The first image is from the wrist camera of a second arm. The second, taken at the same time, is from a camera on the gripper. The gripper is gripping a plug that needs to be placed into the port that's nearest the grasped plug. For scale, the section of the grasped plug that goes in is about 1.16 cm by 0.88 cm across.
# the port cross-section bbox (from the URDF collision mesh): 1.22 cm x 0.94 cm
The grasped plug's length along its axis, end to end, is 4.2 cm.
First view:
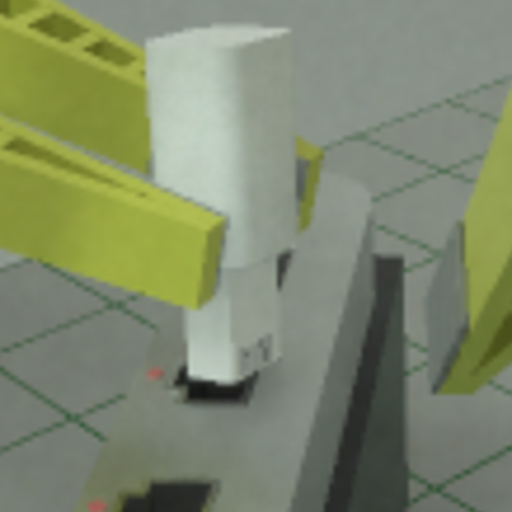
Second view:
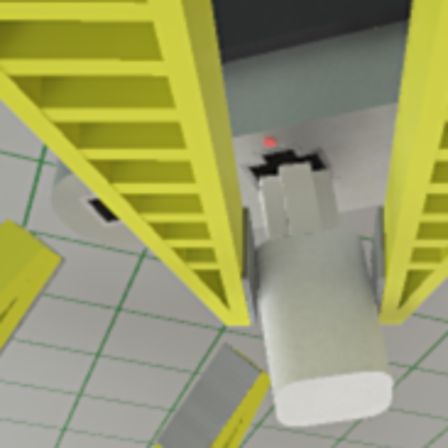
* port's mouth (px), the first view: [221, 377]
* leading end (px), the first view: [235, 367]
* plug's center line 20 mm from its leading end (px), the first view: [227, 214]
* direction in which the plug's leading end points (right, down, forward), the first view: [0.04, 0.94, 0.35]
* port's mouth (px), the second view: [290, 172]
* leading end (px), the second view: [295, 185]
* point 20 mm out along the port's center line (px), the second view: [285, 275]
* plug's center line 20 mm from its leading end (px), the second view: [312, 282]
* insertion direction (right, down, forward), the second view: [0.01, -0.88, 0.47]
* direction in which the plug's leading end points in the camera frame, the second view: [-0.17, -0.83, 0.53]
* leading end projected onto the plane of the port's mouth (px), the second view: [295, 179]
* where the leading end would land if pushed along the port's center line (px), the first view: [236, 377]
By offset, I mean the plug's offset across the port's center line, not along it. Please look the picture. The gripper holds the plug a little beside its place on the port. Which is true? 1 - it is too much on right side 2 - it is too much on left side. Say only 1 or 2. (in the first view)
1
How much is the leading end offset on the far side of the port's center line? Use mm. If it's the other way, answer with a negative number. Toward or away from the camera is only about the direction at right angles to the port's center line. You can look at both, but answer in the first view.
-0.3
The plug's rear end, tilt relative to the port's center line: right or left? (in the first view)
right
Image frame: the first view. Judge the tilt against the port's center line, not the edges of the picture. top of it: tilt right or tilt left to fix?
left
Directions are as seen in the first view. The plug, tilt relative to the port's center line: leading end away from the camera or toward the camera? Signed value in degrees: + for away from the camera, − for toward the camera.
-11
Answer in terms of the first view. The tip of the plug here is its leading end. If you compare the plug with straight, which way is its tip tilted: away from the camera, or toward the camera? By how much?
Toward the camera, 11 degrees
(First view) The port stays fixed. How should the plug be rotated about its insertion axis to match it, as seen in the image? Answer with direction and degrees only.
counterclockwise 21 degrees
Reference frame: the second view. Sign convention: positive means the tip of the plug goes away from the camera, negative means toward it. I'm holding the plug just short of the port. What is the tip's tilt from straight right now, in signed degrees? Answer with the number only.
5
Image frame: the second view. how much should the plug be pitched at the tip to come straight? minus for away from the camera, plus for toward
+5°
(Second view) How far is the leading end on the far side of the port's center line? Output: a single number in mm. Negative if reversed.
1.8
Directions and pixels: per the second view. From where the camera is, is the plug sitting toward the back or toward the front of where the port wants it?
back
